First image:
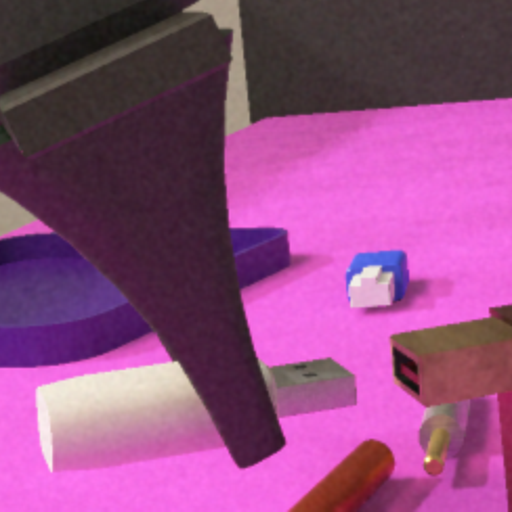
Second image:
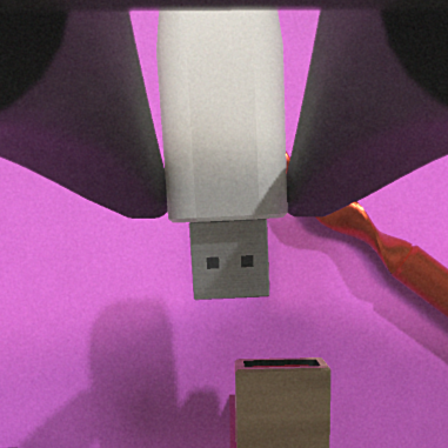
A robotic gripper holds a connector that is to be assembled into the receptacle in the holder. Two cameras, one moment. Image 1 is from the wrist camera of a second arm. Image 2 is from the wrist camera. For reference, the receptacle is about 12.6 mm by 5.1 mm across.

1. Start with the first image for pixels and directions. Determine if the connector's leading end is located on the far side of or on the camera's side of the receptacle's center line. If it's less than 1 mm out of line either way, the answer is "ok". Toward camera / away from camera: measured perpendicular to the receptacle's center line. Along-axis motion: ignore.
Camera's side
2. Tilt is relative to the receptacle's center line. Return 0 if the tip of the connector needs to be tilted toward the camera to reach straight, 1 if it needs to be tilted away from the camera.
0
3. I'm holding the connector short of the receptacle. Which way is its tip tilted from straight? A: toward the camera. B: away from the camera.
B
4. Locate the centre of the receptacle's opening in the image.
[405, 370]
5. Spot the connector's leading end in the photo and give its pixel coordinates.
[344, 380]
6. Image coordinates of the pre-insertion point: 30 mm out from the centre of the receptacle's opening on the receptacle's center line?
[210, 406]
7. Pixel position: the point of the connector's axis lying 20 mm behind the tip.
[207, 402]
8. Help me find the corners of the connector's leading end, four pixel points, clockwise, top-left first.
[331, 356], [355, 374], [357, 405], [333, 386]
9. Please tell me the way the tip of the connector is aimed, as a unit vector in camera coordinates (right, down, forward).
[0.94, -0.07, 0.35]
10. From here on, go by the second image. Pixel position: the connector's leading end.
[231, 296]
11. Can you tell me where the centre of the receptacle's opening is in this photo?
[281, 363]
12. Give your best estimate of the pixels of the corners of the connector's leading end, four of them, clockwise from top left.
[195, 296], [268, 292], [270, 296], [193, 300]
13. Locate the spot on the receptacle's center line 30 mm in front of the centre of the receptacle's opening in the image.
[281, 178]
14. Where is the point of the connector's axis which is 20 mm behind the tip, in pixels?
[225, 166]
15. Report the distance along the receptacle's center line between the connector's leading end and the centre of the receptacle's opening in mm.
12 mm
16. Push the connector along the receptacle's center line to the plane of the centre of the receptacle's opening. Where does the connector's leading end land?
[233, 367]
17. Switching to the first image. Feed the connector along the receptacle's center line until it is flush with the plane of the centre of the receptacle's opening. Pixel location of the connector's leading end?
[420, 366]
